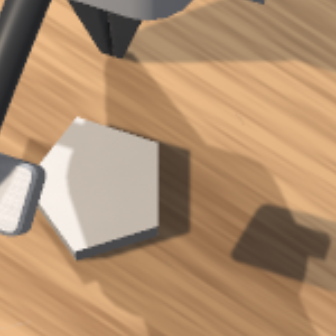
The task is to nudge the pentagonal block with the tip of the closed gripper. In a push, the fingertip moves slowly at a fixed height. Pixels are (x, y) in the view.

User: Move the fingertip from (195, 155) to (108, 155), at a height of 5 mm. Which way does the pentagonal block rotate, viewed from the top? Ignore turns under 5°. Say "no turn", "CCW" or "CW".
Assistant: CCW

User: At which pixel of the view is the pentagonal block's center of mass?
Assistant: (98, 189)

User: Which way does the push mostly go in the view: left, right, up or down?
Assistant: left
